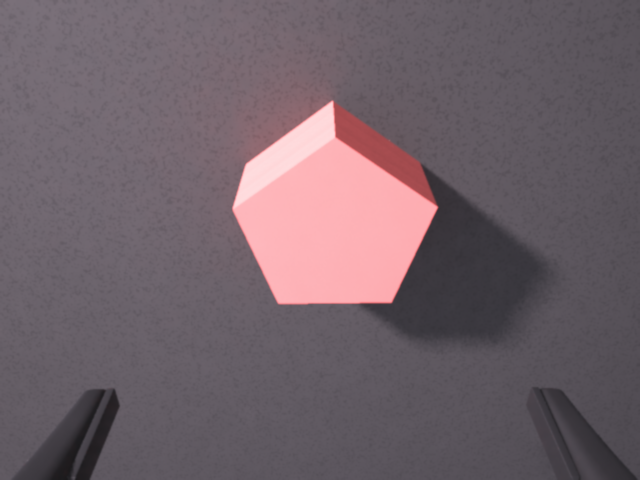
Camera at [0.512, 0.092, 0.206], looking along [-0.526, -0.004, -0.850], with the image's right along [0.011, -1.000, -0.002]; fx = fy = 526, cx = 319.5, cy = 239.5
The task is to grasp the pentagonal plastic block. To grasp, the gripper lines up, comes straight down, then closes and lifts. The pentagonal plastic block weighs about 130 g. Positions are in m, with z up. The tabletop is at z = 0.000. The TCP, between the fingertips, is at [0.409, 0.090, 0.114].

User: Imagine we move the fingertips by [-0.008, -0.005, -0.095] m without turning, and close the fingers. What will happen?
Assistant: It's held firmly, and lifts cleanly.
